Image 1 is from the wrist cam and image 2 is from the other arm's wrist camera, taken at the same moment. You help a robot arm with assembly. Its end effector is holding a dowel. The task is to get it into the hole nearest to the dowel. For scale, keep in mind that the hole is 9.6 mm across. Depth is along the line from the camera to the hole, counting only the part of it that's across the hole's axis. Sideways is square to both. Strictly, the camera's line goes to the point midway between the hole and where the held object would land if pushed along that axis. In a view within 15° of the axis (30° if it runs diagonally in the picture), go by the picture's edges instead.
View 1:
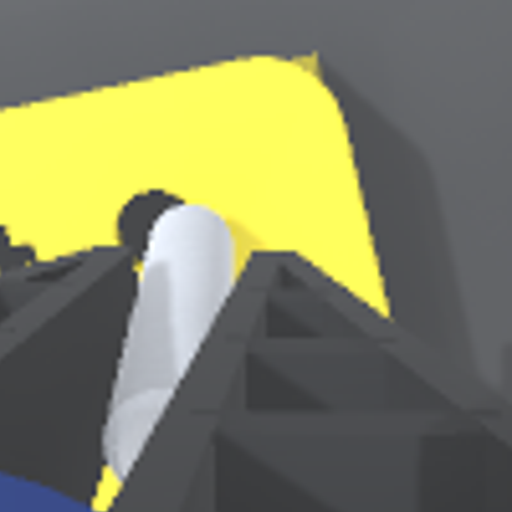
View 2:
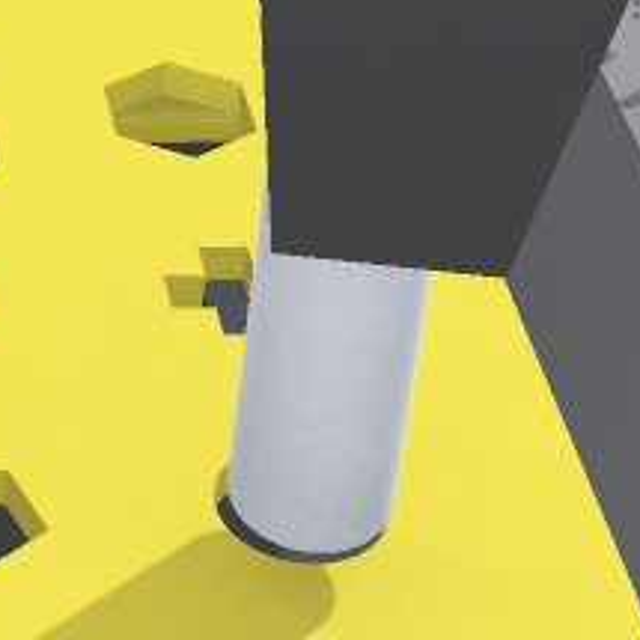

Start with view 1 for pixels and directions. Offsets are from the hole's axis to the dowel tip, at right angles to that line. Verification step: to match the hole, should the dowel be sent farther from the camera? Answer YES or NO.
YES
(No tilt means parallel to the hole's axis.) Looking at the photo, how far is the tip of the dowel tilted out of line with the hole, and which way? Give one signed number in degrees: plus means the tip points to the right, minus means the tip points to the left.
-4°
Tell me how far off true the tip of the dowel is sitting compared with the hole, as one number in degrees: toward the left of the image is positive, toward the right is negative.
4°
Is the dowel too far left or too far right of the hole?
right
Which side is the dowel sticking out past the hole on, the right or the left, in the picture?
right
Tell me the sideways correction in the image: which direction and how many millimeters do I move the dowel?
Left, 3.8 mm
